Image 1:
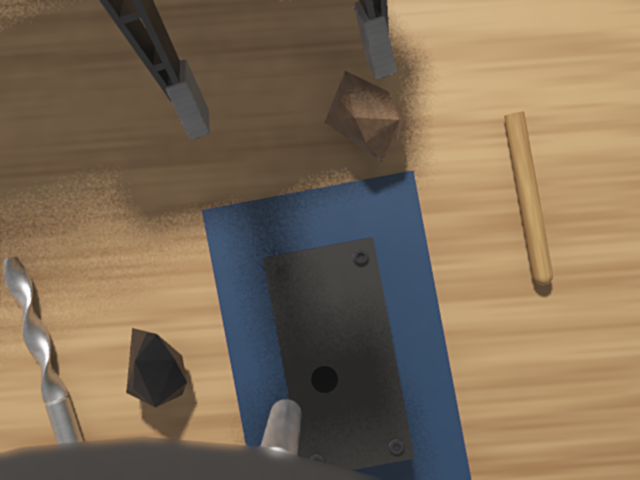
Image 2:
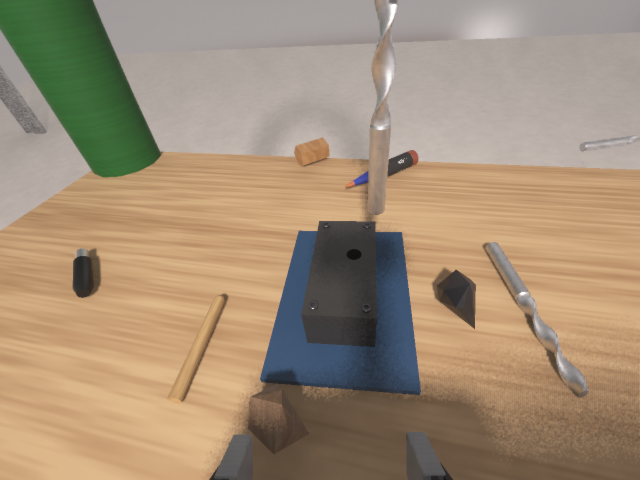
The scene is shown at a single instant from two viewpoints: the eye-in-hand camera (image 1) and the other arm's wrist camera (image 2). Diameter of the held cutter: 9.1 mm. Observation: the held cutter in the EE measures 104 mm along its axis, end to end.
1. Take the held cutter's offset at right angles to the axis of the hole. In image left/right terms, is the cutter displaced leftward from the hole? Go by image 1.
Yes
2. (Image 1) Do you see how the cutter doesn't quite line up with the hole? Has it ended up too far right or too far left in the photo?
It's ended up too far left.
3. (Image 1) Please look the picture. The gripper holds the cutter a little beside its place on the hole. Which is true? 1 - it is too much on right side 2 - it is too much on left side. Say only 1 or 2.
2
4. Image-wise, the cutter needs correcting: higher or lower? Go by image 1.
Higher
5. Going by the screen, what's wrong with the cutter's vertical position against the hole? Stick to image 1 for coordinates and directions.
It's low
